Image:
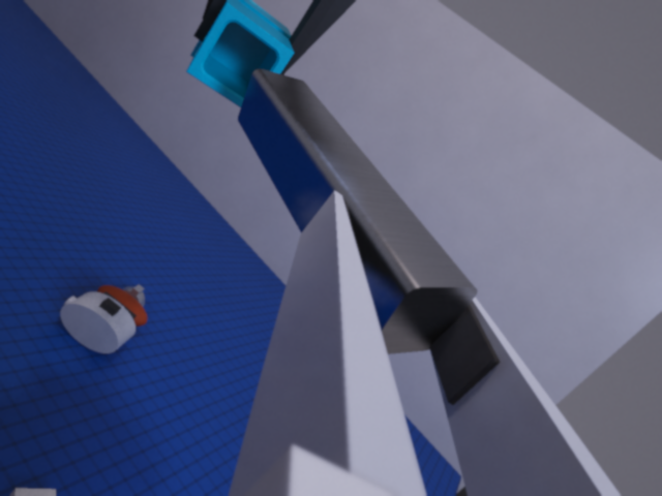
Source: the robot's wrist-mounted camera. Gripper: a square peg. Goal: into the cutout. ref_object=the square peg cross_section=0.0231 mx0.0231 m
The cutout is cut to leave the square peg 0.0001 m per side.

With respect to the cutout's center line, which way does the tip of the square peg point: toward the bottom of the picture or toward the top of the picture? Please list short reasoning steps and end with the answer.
Tip at [272, 102]
50 mm back along its center line: [322, 175]
If it were straight, that would be at [279, 147]
The difference has a component of 34.2 px toward the bottom of the picture
At about 3.05 px/mm, that's 34.2 / 3.05 = 11.2 mm
Its back end leans asin(11.2 / 50) = 13° that way, so its tip points toward the top of the picture
So: up

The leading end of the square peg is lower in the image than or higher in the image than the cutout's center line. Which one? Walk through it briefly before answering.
Tip at [272, 102], cutout at [240, 62]
Gap along the axis ≈ 20.9 mm
Pushed straight in, it lands at [270, 89]
Its miss has a component of 28.2 px toward the bottom of the picture
Scale that way ≈ 2.51 px/mm
Offset = 28.2 / 2.51 = 11.2 mm
So: lower

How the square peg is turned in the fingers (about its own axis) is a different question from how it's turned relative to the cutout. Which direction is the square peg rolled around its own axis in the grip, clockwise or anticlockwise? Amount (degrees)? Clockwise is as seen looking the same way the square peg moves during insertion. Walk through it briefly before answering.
Across its tip, its midline runs from [262, 129] to [282, 74]
Square in the fingers, that would run from [256, 126] to [289, 77]
So it's rolled about 15° anticlockwise
So: 15° anticlockwise

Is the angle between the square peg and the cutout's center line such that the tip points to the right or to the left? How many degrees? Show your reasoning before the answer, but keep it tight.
Tip at [272, 102]
50 mm back along its center line: [322, 175]
If it were straight, that would be at [279, 147]
The difference has a component of 43.1 px to the right
At about 3.23 px/mm, that's 43.1 / 3.23 = 13.3 mm
Its back end leans asin(13.3 / 50) = 15° that way, so its tip points to the left
So: 15° left

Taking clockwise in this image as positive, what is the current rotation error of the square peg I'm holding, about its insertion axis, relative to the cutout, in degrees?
-15°

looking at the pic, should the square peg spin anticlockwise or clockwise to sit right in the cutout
clockwise
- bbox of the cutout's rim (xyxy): [200, 18, 280, 102]
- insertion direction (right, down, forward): [-0.14, -0.51, 0.85]
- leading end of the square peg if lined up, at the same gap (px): [239, 73]
